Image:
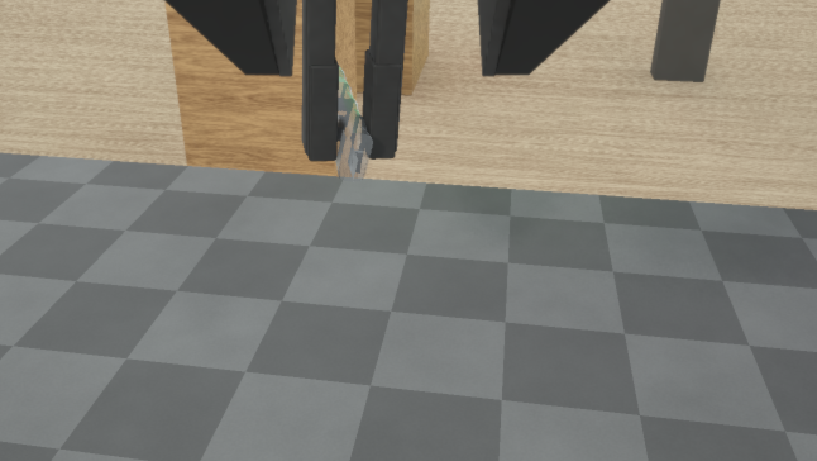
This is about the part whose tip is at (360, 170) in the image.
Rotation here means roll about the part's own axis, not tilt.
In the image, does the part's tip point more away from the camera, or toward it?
toward
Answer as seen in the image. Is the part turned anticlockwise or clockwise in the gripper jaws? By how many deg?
clockwise, 10°
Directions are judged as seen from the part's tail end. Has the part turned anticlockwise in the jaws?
yes
